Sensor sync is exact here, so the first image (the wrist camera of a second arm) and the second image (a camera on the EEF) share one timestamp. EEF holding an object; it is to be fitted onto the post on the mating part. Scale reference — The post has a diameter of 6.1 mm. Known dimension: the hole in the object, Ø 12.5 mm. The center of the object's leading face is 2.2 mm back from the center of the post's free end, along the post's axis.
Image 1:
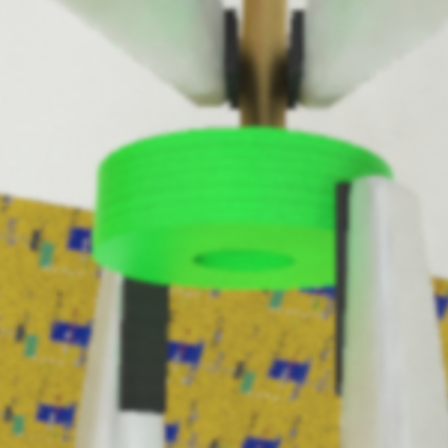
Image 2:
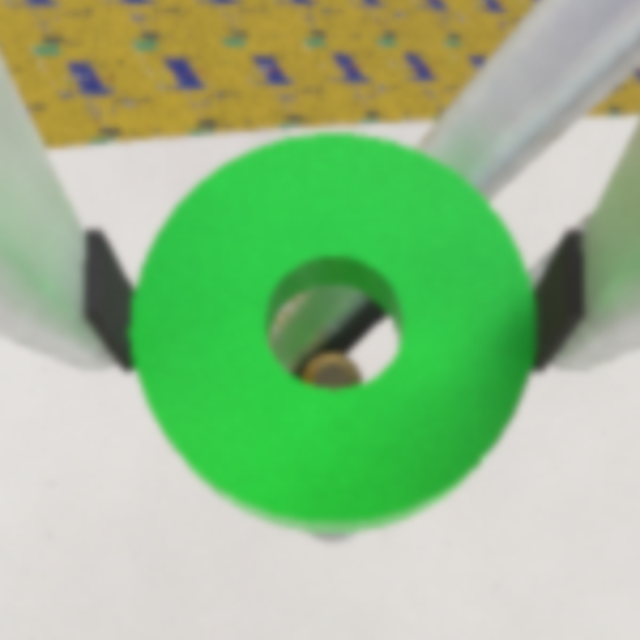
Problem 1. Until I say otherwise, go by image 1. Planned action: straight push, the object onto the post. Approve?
Yes. It's lined up and straight, so slide it straight on.
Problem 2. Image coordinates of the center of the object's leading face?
x=245, y=176
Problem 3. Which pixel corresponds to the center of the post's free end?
x=262, y=164
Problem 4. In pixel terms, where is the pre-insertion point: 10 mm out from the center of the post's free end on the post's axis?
x=261, y=241
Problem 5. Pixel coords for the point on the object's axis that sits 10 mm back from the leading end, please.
x=243, y=254
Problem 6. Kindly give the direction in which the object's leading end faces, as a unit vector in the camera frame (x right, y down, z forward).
[0.01, -0.99, 0.15]
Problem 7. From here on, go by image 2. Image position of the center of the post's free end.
x=332, y=380
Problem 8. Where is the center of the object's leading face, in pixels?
x=333, y=347
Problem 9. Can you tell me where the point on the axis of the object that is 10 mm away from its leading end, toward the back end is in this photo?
x=333, y=323
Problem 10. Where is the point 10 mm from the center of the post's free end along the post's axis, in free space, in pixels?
x=332, y=360
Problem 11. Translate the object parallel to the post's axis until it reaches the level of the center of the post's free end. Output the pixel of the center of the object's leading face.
x=333, y=351
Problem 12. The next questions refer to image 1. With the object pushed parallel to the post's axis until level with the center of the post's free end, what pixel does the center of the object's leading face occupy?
x=245, y=159
